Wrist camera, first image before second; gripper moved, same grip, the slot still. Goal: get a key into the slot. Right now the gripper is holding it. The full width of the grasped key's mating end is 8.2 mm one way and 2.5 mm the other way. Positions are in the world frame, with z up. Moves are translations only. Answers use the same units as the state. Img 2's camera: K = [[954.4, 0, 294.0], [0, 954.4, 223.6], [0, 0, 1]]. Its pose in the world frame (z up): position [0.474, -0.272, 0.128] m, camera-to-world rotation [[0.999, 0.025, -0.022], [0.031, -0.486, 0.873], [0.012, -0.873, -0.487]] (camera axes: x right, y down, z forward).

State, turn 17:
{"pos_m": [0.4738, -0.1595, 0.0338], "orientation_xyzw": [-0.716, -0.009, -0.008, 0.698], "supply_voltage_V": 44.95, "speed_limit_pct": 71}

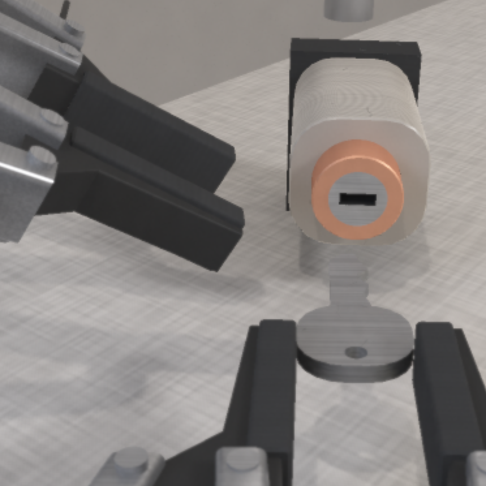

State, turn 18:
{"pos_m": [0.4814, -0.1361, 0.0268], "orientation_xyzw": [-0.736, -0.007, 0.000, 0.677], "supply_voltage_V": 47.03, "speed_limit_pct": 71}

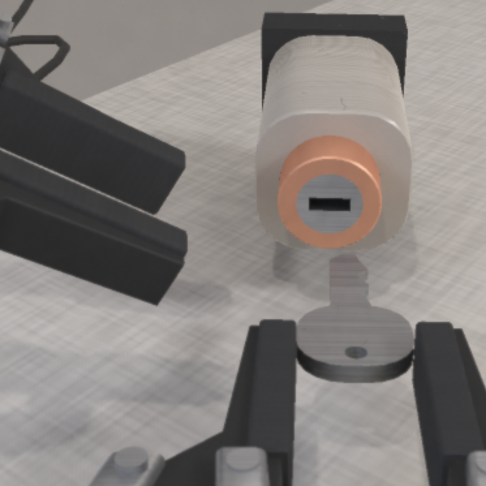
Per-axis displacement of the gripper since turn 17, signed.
[0.0076, 0.0234, -0.0070]
